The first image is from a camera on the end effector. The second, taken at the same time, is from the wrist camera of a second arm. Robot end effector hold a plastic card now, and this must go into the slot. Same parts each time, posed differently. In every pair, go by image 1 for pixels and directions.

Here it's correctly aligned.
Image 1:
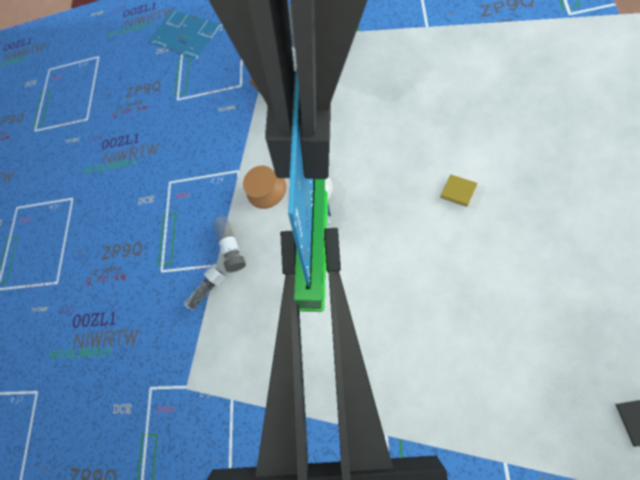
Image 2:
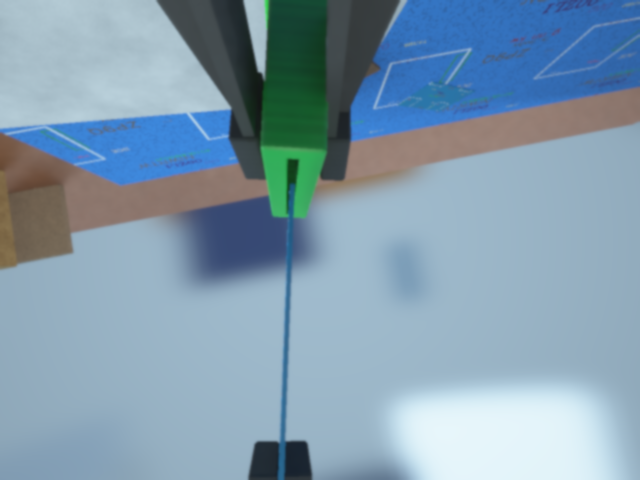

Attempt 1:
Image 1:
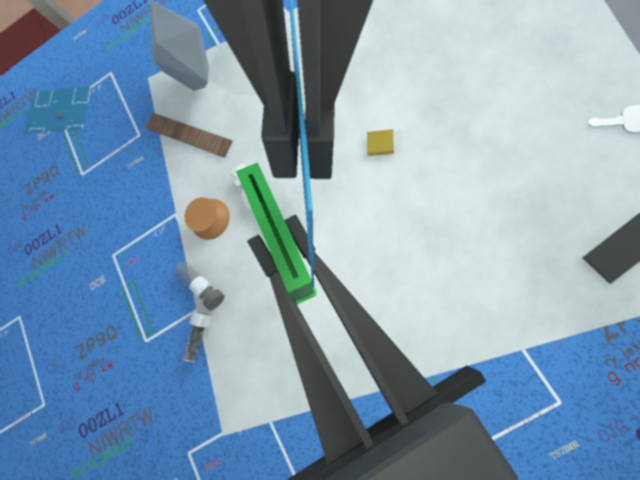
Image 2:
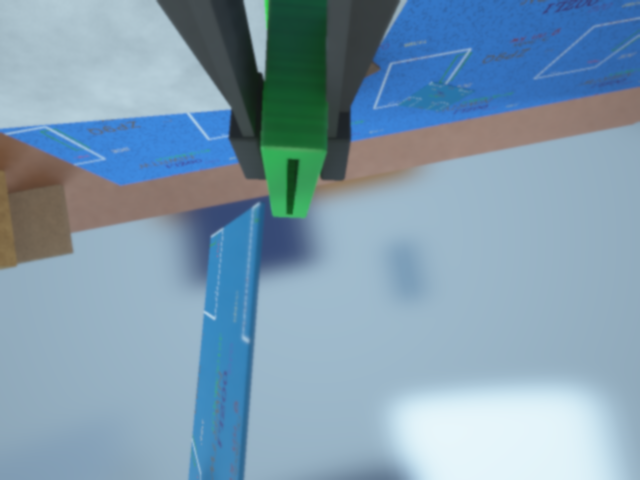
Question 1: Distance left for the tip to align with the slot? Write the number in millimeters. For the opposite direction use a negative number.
14.9
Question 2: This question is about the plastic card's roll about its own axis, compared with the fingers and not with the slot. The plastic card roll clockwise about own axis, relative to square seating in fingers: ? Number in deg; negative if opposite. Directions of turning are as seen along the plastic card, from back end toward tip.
-7
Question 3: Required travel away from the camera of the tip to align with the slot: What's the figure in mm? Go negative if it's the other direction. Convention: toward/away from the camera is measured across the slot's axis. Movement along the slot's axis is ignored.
8.8
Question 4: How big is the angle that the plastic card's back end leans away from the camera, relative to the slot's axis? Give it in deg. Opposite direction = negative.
0
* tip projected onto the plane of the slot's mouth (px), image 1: (308, 232)
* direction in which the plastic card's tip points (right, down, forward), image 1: [-0.01, 0.29, 0.96]

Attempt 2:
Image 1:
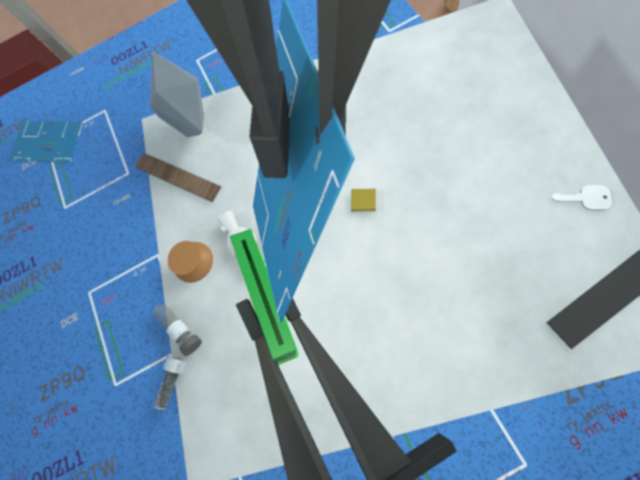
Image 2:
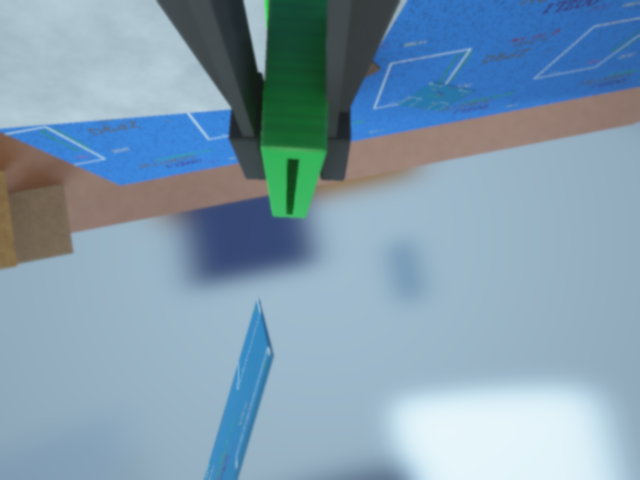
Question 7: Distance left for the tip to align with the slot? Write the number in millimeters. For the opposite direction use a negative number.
4.3
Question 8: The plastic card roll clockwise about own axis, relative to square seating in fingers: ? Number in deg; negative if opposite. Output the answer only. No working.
-18
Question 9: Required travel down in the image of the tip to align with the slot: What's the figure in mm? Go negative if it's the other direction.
5.0
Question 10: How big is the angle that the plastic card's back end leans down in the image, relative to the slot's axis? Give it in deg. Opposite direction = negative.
-12
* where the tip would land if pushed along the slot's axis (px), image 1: (270, 279)
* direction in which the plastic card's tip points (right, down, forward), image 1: [-0.24, 0.53, 0.81]
